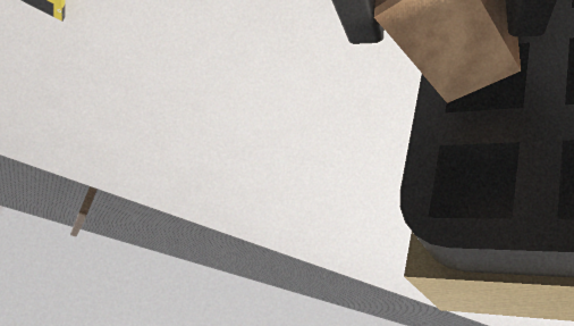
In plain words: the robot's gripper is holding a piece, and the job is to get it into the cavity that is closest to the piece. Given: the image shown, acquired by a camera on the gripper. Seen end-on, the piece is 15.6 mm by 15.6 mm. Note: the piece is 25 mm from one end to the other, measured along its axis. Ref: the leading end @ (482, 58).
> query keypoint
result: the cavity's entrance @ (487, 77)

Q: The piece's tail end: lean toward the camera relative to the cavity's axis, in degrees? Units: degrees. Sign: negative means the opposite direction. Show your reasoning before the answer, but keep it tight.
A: Leading end at (482, 58)
10 mm back along its center line: (458, 21)
If it were straight, that would be at (472, 15)
The difference has a component of 1.6 px away from the camera
At about 4.06 px/mm, that's 1.6 / 4.06 = 0.4 mm
Its tail end leans asin(0.4 / 10) = 2° that way, so its leading end points toward the camera
=> -2
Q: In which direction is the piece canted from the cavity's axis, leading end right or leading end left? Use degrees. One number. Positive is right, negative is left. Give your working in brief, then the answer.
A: Leading end at (482, 58)
10 mm back along its center line: (458, 21)
If it were straight, that would be at (472, 15)
The difference has a component of 15.7 px left
At about 5.72 px/mm, that's 15.7 / 5.72 = 2.7 mm
Its tail end leans asin(2.7 / 10) = 16° that way, so its leading end points right
=> 16
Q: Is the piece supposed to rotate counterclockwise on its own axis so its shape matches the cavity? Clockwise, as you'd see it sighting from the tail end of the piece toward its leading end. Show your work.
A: Across its leading end, its midline runs from (451, 73) to (515, 42)
Matched to the cavity, that would run from (451, 68) to (515, 47)
So it's rolled about 9° counterclockwise
=> No
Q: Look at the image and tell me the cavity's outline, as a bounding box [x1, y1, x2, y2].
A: [444, 42, 529, 112]
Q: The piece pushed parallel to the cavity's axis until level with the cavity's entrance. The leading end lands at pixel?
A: (486, 77)
